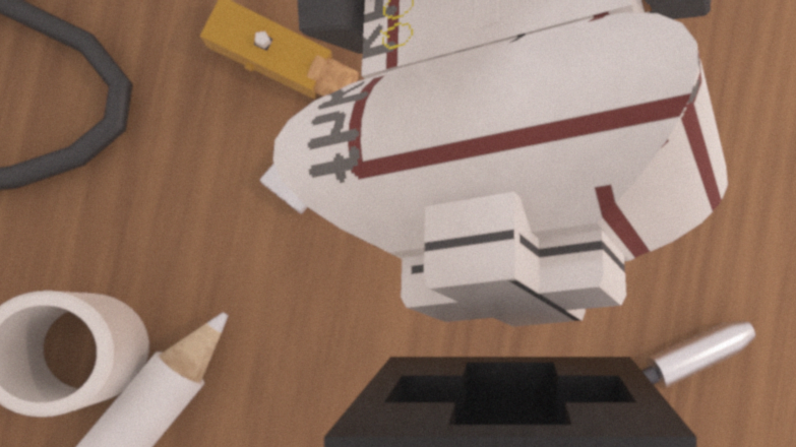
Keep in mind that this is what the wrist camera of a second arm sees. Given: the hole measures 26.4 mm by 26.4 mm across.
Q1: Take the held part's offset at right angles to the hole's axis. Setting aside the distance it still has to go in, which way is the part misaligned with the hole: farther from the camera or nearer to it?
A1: Farther
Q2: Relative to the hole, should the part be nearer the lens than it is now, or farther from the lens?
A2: Nearer
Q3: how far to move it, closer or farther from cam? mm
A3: closer, 7.6 mm
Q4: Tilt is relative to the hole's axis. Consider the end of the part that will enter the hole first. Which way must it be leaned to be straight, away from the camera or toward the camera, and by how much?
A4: Away from the camera, 21°
